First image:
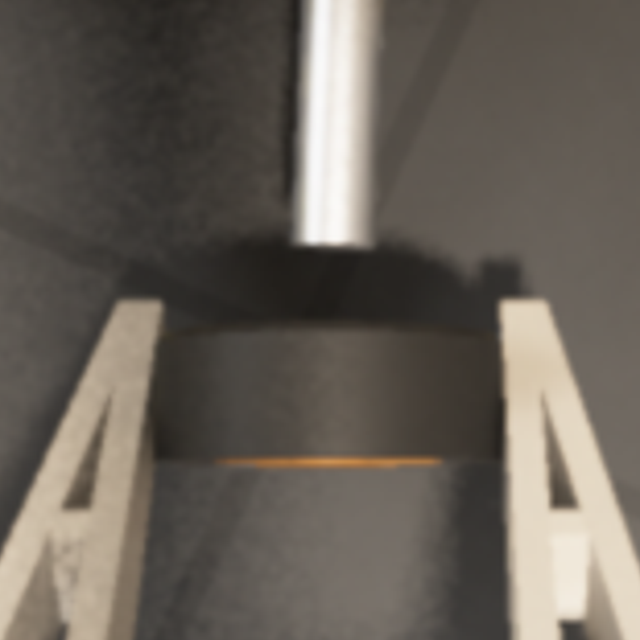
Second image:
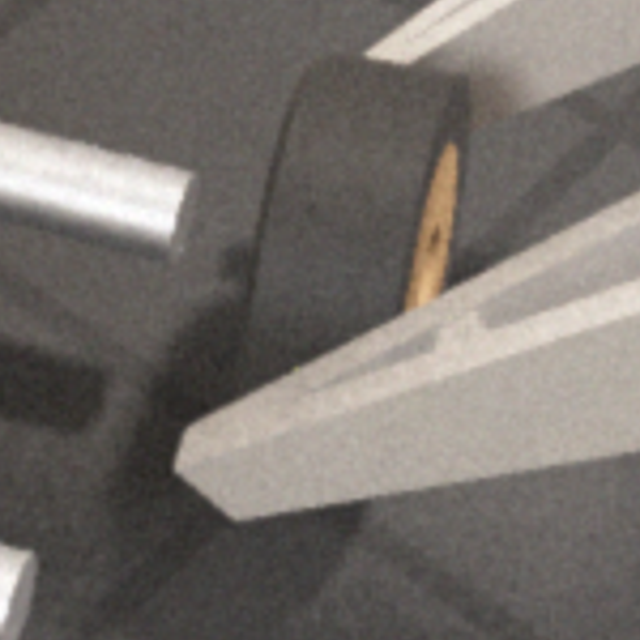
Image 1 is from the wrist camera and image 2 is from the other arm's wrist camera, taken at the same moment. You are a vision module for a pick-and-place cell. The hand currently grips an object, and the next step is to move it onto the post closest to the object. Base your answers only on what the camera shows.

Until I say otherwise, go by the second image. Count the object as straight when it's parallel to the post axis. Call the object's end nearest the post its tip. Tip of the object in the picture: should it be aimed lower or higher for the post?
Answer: higher

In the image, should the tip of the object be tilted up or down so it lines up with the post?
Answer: up
